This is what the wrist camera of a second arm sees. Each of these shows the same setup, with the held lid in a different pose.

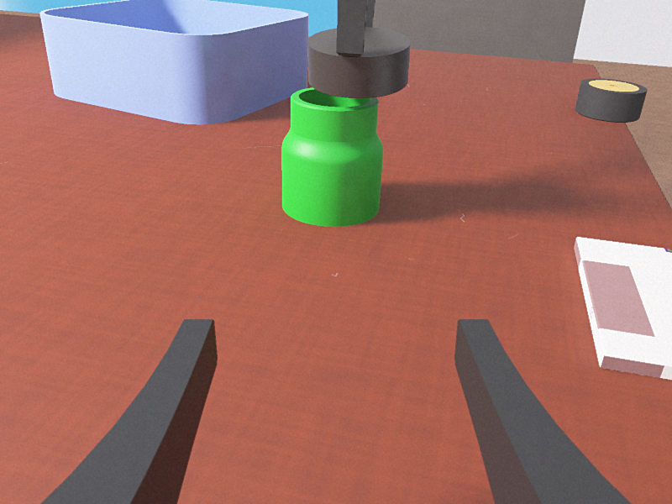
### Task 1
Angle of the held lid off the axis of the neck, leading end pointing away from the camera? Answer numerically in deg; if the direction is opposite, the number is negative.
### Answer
6.7

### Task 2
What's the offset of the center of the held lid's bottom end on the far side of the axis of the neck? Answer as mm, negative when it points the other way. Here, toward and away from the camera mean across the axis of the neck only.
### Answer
-0.9

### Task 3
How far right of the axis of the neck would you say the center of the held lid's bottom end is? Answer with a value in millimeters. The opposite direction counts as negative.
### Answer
9.9

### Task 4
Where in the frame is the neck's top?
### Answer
(334, 97)

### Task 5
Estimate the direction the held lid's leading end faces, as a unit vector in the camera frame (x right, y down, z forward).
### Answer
[0.00, 0.82, 0.57]

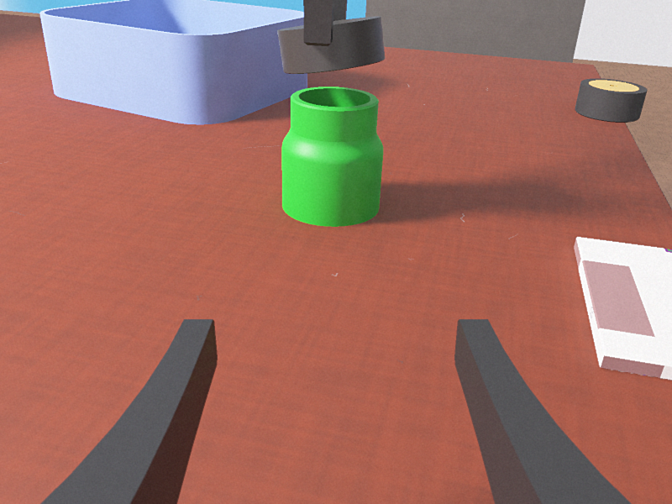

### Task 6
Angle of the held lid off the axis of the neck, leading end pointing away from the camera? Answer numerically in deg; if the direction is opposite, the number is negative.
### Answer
-6.1

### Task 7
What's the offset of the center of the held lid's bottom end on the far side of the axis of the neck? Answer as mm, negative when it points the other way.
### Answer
-5.1

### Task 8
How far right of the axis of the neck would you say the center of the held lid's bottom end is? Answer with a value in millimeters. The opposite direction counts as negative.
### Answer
-0.7

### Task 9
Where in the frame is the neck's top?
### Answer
(334, 97)

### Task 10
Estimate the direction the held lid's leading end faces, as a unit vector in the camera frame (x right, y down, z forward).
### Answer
[0.12, 0.92, 0.38]

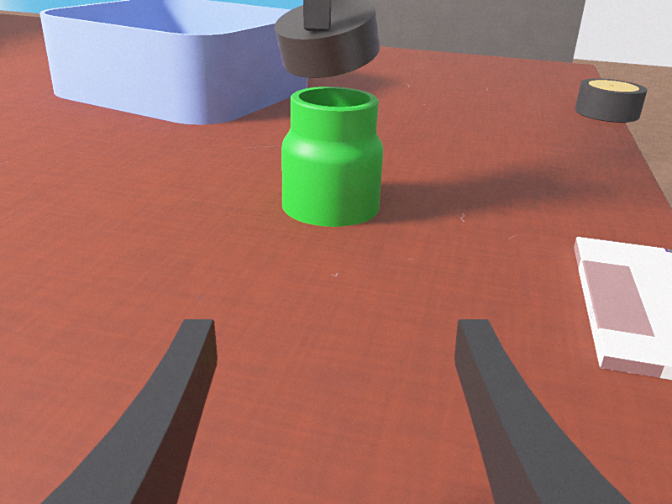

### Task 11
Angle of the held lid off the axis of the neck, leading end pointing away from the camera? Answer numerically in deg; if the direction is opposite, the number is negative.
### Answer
13.0

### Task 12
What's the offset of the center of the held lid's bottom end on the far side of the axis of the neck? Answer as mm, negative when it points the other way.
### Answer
6.9

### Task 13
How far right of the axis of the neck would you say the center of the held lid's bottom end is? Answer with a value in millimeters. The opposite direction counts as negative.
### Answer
-2.2

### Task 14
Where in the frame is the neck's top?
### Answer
(334, 97)

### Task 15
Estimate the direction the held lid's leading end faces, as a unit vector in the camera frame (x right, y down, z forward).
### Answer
[0.17, 0.74, 0.65]

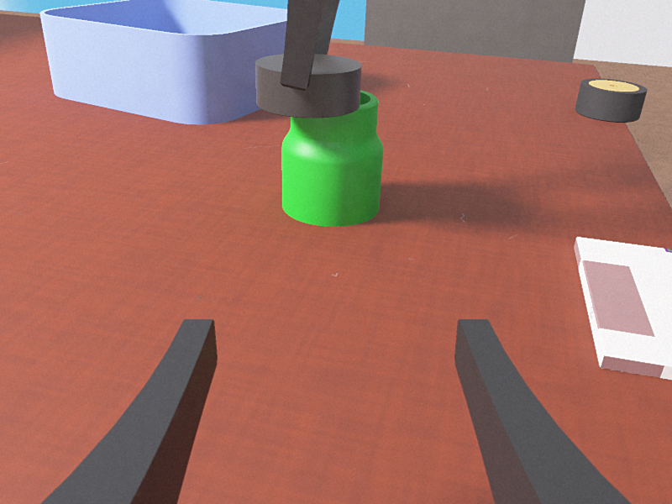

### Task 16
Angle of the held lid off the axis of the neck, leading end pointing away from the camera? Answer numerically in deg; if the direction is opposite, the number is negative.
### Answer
-0.9

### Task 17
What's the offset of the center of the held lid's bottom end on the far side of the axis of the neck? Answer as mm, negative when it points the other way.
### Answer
-15.1

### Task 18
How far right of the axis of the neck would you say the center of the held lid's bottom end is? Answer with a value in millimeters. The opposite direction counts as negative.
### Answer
-11.3

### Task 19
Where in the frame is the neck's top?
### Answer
(334, 97)

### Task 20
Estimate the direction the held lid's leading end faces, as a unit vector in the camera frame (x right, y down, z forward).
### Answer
[-0.03, 0.89, 0.46]

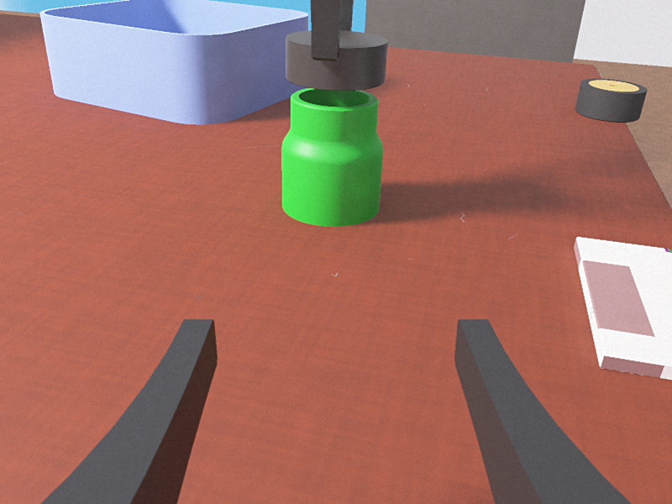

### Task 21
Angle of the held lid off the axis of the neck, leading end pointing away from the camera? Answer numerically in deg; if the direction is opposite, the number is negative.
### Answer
0.0

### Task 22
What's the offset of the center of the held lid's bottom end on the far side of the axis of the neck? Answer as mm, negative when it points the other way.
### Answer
0.0

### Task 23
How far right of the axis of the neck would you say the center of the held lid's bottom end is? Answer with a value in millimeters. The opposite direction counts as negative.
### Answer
0.0

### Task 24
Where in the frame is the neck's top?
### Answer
(334, 97)

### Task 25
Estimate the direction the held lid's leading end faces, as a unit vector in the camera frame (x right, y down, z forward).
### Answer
[-0.04, 0.88, 0.48]

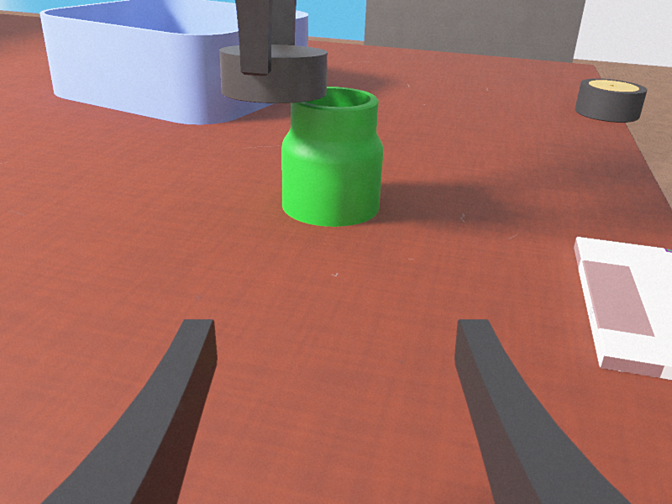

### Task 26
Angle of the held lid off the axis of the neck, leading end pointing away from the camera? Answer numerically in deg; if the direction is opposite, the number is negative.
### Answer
-3.9

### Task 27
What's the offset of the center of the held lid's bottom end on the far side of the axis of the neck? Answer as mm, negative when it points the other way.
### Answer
-16.0

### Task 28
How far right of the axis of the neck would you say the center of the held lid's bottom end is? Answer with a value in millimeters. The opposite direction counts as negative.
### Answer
-25.7

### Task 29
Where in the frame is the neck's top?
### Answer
(334, 97)

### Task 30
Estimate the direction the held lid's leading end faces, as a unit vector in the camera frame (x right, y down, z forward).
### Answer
[-0.03, 0.91, 0.41]

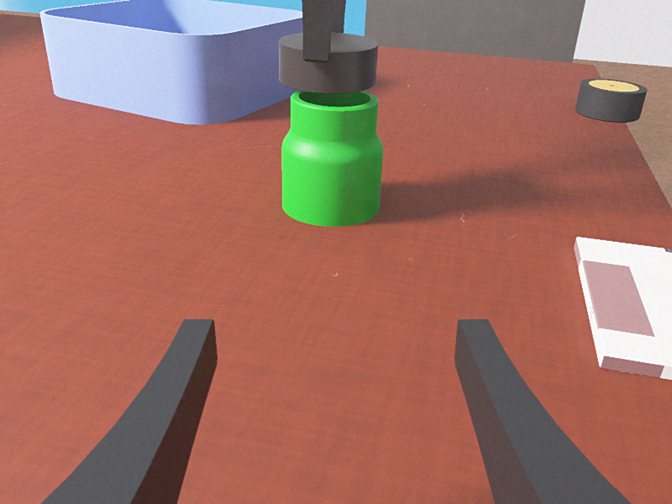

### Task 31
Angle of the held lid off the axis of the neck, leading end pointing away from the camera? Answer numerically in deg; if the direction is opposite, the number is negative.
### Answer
1.3

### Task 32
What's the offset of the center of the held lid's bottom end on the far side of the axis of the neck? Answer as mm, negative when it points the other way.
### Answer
6.6

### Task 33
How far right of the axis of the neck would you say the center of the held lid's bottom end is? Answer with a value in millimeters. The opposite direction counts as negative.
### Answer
-3.4

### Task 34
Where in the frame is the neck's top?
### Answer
(334, 97)

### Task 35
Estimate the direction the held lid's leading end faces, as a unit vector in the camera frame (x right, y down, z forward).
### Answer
[-0.03, 0.87, 0.50]

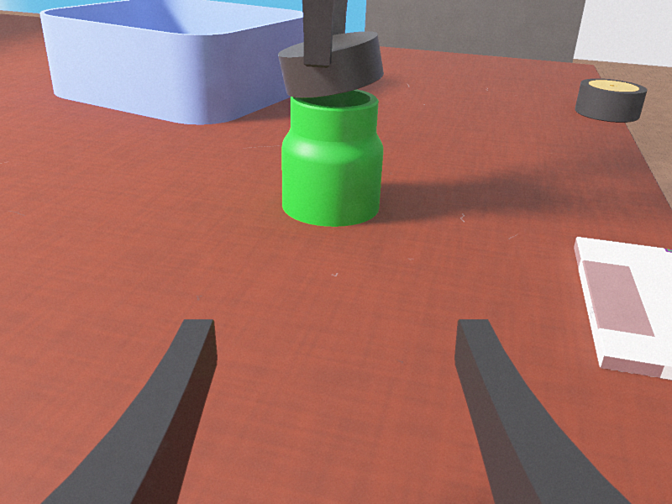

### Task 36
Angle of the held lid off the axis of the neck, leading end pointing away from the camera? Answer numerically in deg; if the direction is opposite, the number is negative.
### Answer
-0.9

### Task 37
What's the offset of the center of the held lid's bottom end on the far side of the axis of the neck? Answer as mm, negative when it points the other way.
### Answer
-0.1

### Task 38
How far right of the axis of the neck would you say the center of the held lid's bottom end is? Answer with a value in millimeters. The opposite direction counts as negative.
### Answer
-0.1

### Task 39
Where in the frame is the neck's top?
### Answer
(334, 97)

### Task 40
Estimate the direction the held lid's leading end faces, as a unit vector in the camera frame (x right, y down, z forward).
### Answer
[0.19, 0.87, 0.45]
